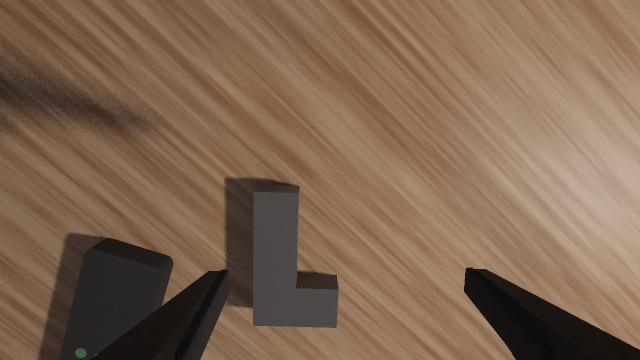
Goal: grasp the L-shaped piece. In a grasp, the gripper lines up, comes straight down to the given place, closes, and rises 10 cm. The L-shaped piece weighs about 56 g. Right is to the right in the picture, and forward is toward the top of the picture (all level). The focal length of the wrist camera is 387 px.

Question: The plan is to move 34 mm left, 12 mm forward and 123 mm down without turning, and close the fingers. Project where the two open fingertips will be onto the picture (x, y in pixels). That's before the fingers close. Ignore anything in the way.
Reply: (215, 169) and (333, 169)

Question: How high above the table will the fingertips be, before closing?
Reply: 12 mm

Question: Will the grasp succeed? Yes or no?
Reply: No
